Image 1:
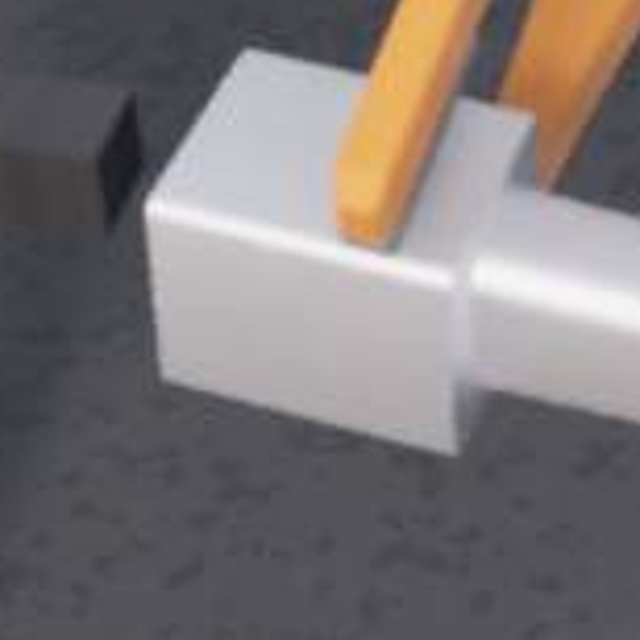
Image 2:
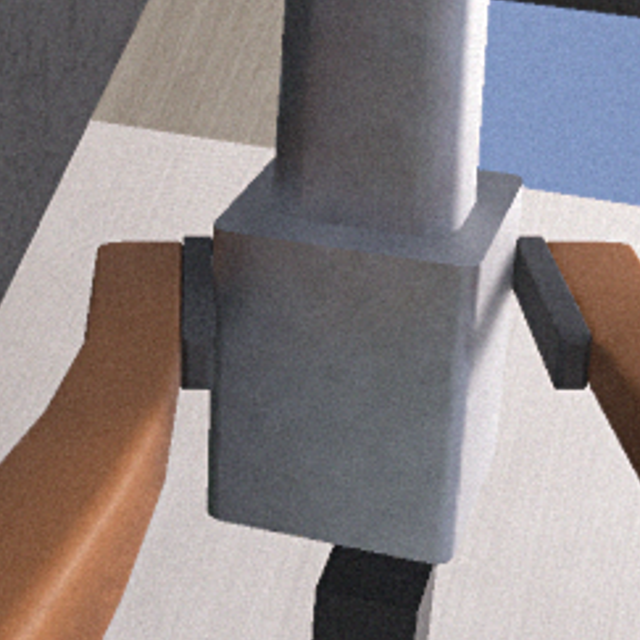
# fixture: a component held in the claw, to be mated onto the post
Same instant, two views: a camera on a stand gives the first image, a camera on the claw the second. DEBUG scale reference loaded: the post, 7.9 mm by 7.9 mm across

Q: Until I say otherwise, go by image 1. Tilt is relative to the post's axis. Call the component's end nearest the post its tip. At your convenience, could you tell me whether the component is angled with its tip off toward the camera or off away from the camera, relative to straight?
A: Away
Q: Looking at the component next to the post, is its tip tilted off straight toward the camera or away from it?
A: Its tip is tilted off away from the camera.
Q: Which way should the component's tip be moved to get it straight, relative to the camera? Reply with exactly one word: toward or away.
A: toward
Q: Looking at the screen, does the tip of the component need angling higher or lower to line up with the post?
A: Lower
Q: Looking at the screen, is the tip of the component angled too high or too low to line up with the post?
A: Too high
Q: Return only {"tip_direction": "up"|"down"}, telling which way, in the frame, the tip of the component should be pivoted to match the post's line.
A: {"tip_direction": "down"}
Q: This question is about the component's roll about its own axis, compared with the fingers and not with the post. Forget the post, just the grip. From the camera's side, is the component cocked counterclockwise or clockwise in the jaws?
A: clockwise
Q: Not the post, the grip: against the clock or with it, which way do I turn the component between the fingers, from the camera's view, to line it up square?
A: against
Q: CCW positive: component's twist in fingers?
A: -19°
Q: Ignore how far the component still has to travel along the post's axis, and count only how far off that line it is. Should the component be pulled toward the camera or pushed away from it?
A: pulled
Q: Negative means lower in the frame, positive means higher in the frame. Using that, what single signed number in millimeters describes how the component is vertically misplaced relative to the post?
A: -2.6 mm
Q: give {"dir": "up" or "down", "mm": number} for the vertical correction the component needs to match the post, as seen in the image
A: {"dir": "up", "mm": 2.6}
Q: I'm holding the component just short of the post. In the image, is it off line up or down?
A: down
